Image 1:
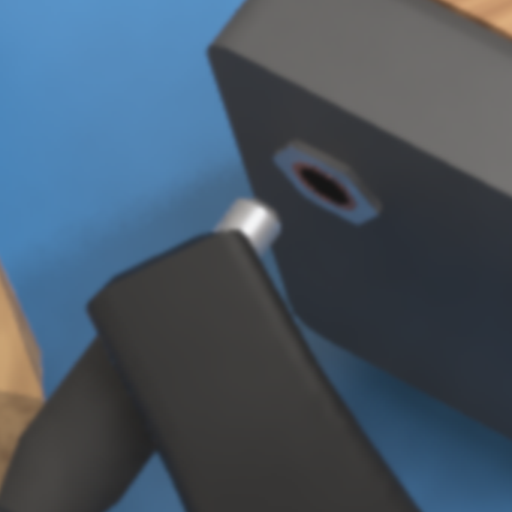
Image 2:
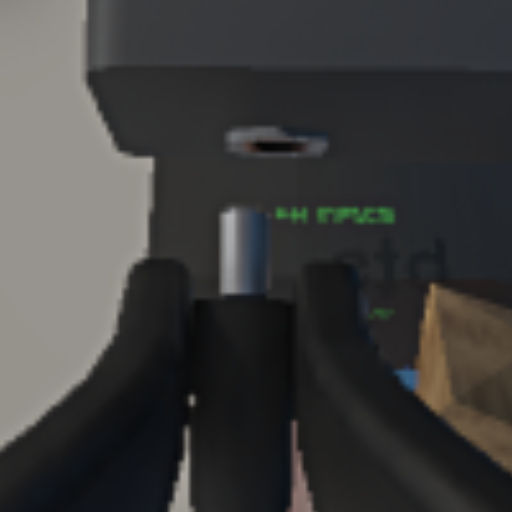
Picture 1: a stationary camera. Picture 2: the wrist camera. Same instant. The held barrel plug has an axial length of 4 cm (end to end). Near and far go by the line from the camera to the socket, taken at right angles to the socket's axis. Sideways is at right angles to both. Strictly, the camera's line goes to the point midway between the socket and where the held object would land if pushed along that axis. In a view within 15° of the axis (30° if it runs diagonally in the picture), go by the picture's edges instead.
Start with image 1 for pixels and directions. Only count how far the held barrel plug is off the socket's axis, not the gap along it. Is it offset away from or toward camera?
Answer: Toward
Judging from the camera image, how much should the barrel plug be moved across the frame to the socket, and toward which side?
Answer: 3.6 mm toward the right
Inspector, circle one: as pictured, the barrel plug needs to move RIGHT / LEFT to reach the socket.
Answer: Right
